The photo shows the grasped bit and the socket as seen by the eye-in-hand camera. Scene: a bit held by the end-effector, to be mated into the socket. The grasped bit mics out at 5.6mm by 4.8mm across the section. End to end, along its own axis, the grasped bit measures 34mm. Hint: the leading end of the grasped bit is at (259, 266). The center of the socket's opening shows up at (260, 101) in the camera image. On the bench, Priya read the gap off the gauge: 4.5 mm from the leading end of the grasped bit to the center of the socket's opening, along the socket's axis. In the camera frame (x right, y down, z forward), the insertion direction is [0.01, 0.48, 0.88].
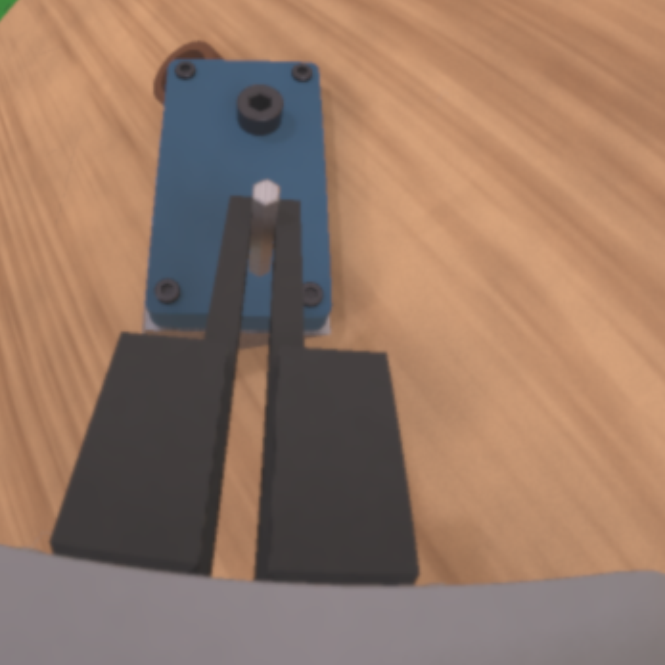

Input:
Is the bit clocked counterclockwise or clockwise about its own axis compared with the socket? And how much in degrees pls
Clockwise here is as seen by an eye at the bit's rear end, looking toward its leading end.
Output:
Can't tell exactly from this view: probably between 22° clockwise and 7° counterclockwise. I'd look again from closer, or from another side.
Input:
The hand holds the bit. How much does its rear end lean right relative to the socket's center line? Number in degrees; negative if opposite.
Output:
0
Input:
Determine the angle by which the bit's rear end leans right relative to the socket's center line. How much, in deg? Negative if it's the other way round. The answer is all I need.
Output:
0
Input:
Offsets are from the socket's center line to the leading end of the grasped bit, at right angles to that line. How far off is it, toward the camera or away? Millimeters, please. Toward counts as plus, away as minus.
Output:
+51.5 mm
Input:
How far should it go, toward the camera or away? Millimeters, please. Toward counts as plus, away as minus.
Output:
-51.5 mm
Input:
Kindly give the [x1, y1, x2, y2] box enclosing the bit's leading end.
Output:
[248, 256, 270, 276]
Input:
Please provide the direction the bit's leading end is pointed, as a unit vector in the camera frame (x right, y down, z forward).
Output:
[0.01, 0.48, 0.88]
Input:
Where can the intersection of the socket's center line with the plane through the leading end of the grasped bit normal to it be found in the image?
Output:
(260, 90)
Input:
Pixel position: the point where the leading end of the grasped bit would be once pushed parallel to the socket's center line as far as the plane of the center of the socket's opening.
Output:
(258, 274)
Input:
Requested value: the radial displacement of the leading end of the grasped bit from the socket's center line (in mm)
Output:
51.5 mm
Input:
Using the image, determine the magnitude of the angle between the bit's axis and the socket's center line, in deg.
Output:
0°
